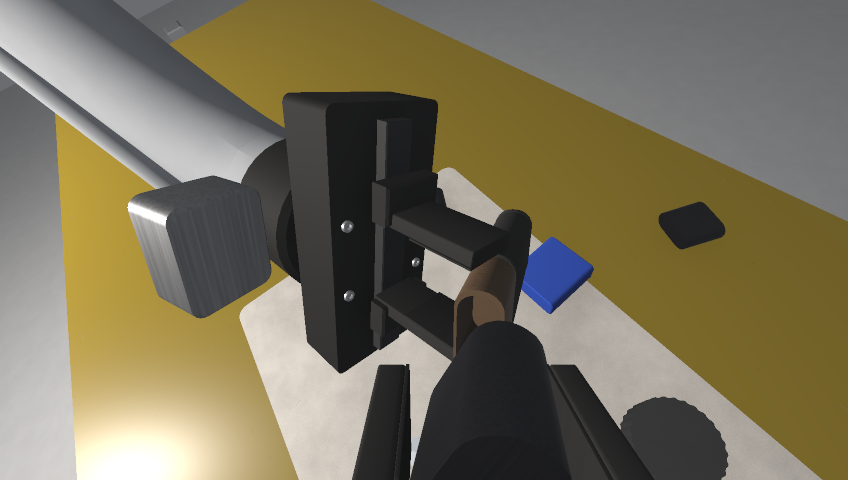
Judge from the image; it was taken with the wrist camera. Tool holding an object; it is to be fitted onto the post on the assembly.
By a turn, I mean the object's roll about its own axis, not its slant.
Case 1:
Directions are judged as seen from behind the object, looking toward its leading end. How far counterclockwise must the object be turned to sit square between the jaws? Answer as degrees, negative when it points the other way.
27
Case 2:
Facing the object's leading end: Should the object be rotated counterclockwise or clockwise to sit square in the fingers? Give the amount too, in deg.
27° clockwise
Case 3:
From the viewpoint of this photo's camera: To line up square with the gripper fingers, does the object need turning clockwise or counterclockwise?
Counterclockwise
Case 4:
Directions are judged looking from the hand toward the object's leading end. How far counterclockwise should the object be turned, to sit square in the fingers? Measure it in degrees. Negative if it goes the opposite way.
27
